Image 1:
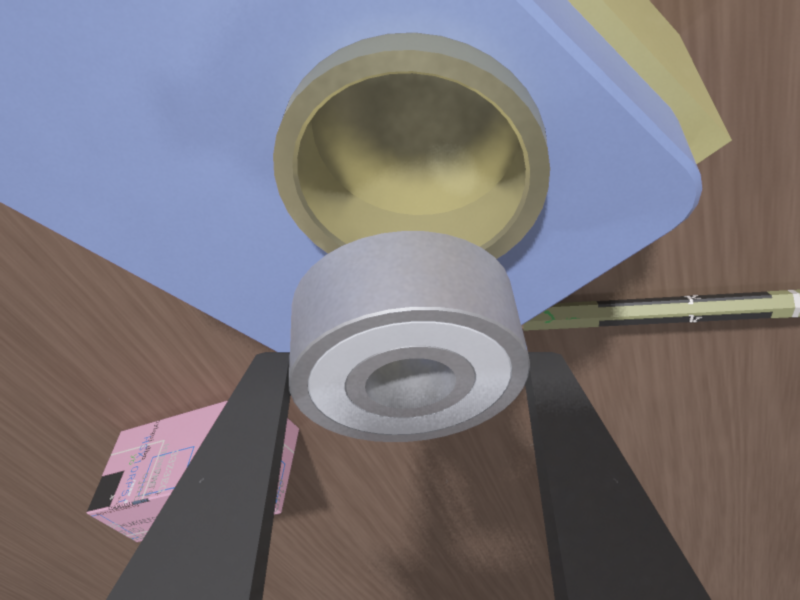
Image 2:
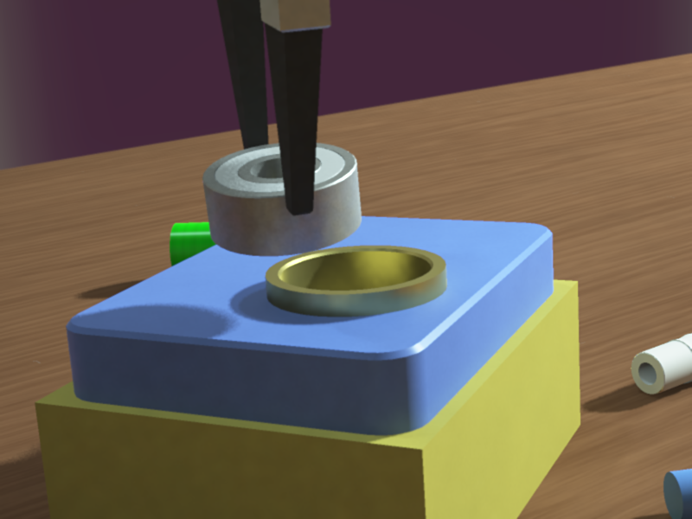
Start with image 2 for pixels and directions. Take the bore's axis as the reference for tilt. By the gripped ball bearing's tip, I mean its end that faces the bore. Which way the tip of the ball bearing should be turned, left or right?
It should be turned to the left.

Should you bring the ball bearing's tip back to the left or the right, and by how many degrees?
The left, 2°

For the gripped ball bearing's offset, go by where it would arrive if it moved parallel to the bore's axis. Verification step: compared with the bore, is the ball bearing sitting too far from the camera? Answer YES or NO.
NO

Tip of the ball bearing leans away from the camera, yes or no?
Yes

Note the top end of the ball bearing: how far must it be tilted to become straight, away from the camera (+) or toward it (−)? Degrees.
9°

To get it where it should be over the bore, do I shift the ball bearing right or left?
right
